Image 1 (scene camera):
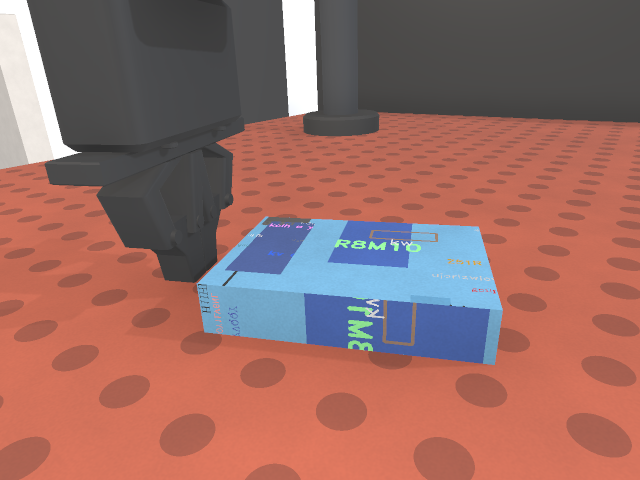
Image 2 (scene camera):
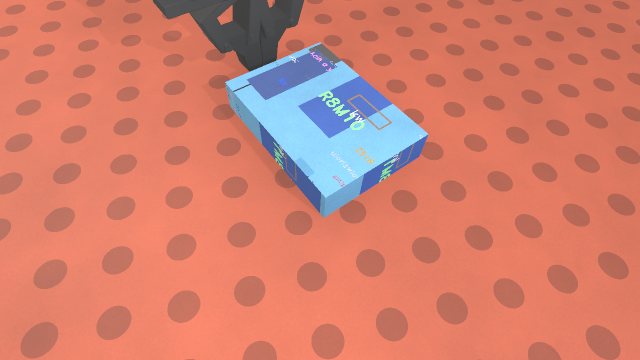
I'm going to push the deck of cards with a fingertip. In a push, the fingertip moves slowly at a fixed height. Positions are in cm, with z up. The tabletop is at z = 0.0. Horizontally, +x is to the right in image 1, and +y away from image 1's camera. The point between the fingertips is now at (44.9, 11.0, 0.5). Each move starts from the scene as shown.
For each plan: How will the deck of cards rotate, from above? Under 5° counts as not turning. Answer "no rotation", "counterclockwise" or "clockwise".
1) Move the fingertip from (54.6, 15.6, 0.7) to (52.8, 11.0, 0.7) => clockwise
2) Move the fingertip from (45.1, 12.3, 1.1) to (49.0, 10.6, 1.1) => no rotation
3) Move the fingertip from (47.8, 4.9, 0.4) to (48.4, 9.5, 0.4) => clockwise
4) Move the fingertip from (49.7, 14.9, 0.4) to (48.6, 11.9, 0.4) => counterclockwise
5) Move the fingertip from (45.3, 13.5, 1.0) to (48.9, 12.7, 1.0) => clockwise
